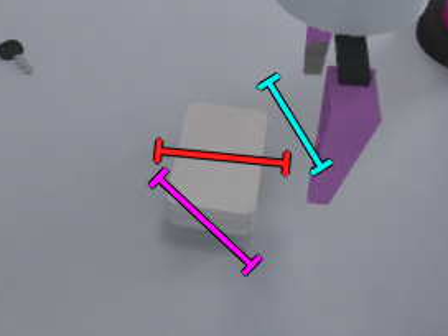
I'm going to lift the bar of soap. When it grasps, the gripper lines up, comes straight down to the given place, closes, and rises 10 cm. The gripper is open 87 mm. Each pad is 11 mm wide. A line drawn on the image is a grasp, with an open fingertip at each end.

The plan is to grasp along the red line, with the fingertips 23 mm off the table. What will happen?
It's held firmly, and lifts cleanly.
